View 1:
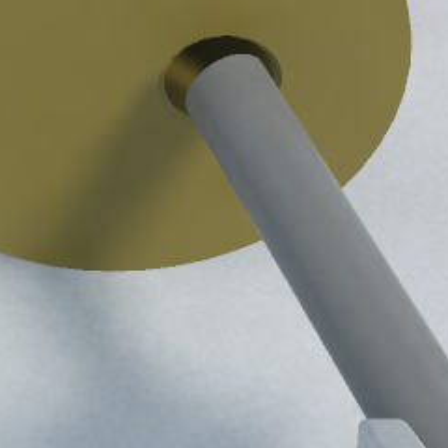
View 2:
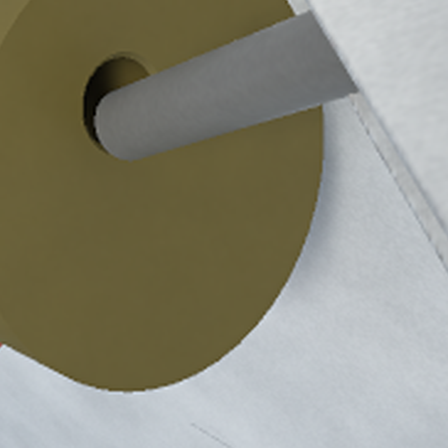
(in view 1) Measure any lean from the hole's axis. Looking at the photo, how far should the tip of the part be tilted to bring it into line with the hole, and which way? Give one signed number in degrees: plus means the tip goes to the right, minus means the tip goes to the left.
20°
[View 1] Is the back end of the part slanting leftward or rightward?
It slants rightward.
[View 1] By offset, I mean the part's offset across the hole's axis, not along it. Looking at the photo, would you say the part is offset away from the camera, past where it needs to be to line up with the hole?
No
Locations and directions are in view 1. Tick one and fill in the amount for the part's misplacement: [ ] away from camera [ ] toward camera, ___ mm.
Toward camera, 3 mm
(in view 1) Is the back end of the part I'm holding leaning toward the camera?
No.
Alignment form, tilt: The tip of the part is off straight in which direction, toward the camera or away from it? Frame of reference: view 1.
The tip is off straight by 7° toward the camera.
